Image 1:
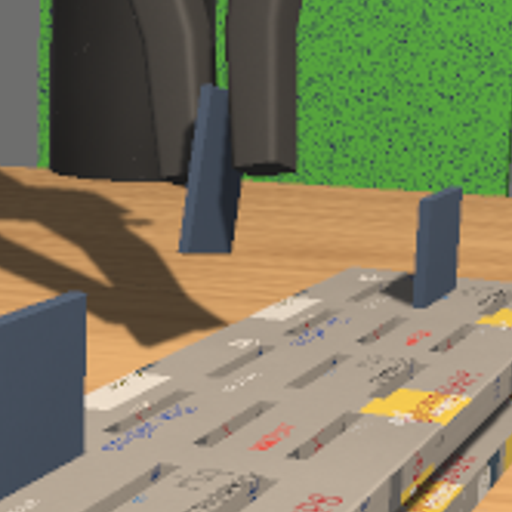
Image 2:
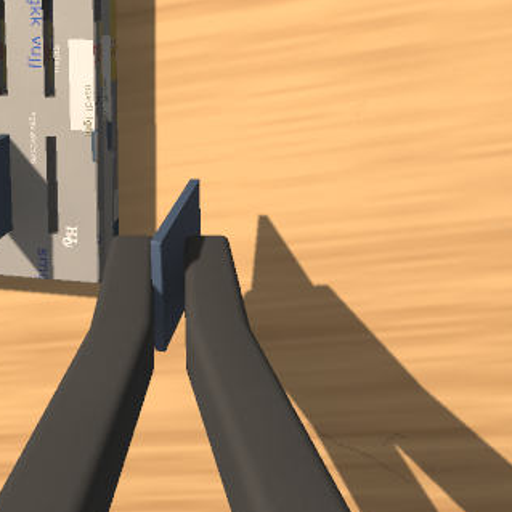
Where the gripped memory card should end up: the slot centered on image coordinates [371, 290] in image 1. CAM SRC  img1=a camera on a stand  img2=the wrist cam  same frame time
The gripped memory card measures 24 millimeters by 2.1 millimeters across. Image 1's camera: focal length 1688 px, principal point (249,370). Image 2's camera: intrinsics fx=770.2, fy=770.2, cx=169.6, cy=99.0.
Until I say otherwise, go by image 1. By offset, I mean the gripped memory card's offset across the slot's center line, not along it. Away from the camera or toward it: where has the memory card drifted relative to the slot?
Away from it
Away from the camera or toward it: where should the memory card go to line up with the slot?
Toward it
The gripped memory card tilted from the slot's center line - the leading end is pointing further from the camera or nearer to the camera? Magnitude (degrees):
nearer, 6°
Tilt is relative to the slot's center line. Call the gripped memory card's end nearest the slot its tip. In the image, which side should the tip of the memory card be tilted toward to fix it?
Right
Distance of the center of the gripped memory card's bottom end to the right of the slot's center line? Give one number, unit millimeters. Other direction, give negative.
-32
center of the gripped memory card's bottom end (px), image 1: (205,253)
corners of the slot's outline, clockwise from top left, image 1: (344,300), (382,280), (396,281), (359,301)
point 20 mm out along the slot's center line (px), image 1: (377,183)
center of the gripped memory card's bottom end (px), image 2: (196,226)
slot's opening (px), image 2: (52,185)
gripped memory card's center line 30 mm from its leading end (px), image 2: (160,293)
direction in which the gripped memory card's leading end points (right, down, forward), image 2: [0.27, -0.28, 0.92]
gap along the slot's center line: 3 mm
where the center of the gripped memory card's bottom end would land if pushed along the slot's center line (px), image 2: (198,223)
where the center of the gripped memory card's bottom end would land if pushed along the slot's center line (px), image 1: (205,266)
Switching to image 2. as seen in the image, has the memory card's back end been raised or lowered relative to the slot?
it's been lowered.
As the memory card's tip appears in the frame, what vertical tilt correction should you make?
Tip tilted down
